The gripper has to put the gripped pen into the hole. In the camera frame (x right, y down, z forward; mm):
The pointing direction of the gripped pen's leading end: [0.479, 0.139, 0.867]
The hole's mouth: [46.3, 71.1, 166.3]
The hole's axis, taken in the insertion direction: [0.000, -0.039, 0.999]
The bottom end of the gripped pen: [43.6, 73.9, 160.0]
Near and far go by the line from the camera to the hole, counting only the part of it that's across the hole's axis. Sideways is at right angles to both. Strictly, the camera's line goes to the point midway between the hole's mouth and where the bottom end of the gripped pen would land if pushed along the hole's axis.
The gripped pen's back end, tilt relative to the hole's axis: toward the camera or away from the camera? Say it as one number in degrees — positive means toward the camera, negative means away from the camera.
24
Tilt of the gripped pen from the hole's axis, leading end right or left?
right
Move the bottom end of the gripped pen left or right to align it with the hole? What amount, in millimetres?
right, 3.6 mm
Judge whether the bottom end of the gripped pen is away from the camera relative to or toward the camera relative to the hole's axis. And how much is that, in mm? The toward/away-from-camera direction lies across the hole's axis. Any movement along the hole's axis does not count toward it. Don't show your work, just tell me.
away, 0.9 mm
